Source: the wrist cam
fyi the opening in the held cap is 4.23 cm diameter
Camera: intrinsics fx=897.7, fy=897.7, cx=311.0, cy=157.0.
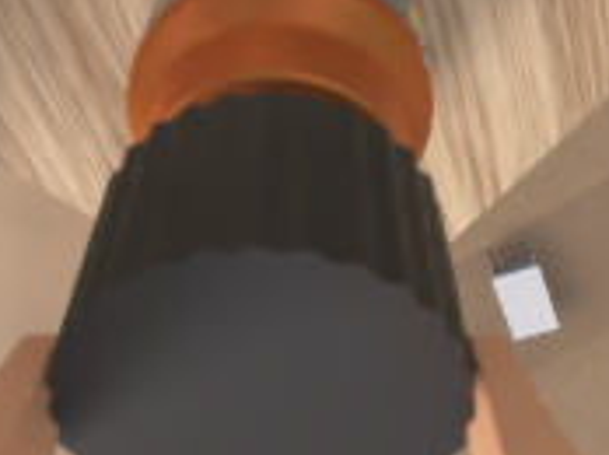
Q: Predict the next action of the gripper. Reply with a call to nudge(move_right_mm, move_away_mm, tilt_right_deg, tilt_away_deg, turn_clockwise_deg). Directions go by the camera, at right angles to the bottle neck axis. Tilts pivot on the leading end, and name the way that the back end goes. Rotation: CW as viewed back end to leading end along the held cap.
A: nudge(0.2, 0.5, 0, 0, 0)

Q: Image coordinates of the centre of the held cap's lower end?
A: [271, 238]

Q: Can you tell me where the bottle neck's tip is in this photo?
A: [275, 194]

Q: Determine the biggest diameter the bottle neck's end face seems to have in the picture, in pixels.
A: 265 px

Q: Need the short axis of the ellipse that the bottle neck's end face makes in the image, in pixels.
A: 214 px

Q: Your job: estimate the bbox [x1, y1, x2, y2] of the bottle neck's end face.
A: [143, 78, 407, 294]

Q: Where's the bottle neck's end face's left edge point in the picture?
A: [142, 187]

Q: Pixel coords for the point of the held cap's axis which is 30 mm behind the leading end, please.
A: [262, 409]

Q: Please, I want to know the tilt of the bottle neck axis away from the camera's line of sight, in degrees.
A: 36°

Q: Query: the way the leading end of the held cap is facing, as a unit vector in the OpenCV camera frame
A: [0.00, -0.55, 0.83]

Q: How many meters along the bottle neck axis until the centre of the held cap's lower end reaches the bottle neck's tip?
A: 0.0109 m

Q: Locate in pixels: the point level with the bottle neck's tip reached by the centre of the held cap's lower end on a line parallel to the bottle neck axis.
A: [274, 191]

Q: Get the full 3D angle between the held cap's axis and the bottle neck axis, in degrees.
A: 0°
